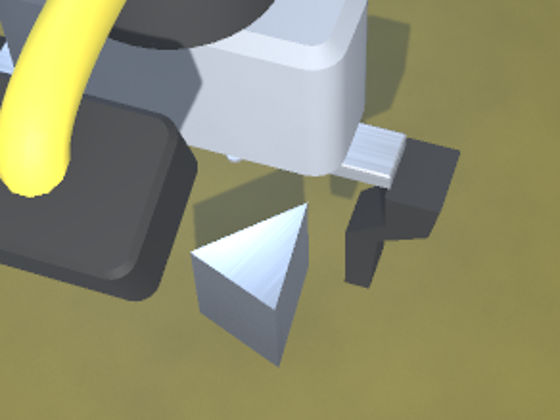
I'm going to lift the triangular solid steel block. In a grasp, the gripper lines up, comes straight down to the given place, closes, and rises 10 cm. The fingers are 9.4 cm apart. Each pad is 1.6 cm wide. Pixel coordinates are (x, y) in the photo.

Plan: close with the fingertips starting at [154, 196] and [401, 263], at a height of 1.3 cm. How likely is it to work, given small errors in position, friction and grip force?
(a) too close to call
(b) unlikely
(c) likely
a
